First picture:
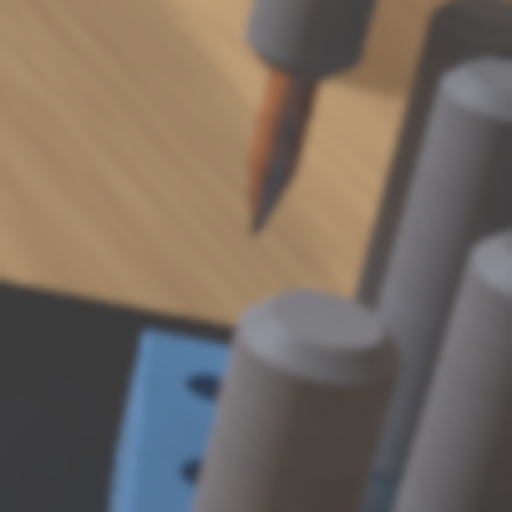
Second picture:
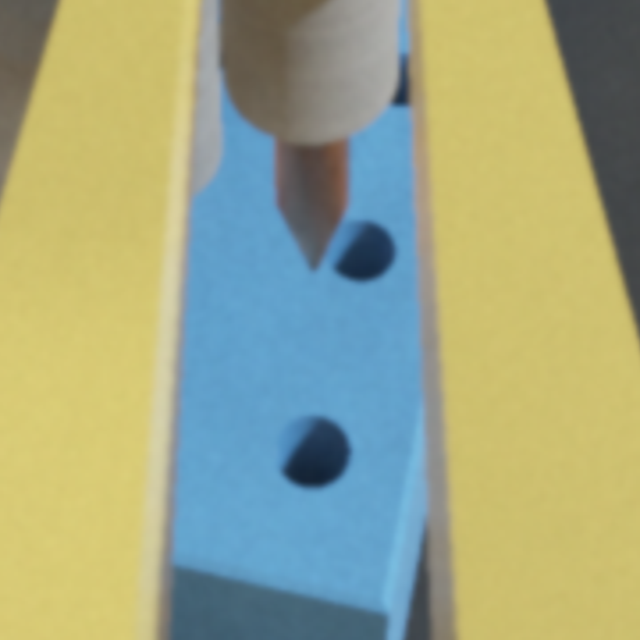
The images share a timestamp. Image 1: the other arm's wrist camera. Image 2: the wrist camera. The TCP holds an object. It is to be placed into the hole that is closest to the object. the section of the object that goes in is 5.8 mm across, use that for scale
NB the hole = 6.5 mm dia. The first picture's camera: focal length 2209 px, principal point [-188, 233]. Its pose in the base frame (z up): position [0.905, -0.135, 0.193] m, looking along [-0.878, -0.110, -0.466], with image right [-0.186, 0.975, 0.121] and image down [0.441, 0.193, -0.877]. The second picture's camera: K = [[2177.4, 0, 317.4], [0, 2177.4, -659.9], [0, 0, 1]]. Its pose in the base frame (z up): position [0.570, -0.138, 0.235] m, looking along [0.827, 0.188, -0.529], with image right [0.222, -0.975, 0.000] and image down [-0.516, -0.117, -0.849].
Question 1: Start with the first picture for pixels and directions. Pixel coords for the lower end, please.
[254, 235]
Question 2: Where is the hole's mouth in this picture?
[212, 387]
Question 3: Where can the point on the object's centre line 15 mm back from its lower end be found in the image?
[285, 116]
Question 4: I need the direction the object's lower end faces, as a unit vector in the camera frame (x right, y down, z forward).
[-0.13, 0.88, 0.46]
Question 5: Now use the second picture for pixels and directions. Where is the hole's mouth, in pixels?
[312, 451]
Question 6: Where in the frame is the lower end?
[313, 266]
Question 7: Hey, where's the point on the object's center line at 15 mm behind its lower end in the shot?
[311, 143]
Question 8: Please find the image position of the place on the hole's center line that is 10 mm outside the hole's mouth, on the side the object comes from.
[312, 380]
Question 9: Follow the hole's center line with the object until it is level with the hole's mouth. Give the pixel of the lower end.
[314, 428]
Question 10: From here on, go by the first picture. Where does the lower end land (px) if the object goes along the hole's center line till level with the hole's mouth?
[215, 396]
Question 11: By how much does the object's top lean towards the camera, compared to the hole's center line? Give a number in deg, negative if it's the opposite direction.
-0.5
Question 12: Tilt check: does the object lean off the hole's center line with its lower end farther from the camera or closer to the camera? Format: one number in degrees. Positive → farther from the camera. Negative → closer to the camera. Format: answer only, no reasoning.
-0.5
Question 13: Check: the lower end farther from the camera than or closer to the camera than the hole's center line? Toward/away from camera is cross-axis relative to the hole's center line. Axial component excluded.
Closer
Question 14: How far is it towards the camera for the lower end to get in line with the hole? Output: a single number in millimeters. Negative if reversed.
-2
